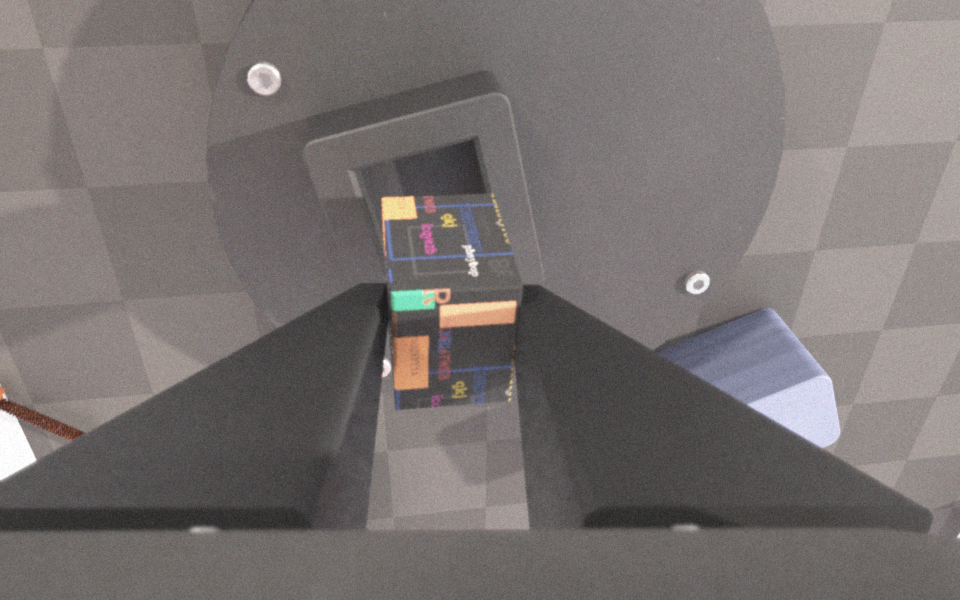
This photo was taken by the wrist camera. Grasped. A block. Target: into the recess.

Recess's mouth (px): (433, 222)
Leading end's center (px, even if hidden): (437, 253)
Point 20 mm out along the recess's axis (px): (443, 276)
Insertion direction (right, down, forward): [-0.15, -0.56, 0.82]
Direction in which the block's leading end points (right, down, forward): [-0.15, -0.63, 0.77]
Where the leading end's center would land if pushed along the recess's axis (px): (432, 226)
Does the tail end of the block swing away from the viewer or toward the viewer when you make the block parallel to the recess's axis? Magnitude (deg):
4.9° toward
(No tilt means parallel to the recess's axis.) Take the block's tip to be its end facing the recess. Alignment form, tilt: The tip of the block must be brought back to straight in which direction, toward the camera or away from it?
The tip must be brought back 4.9° away from the camera.
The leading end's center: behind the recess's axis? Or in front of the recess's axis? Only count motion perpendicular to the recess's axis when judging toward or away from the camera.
Behind
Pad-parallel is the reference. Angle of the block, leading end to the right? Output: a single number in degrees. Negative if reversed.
-7.3
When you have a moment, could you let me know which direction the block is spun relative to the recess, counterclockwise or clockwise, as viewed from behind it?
Clockwise
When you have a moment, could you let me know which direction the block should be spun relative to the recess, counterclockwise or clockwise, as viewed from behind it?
Counterclockwise
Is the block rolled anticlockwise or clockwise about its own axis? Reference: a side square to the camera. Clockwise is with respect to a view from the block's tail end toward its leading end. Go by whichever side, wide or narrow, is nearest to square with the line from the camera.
Clockwise
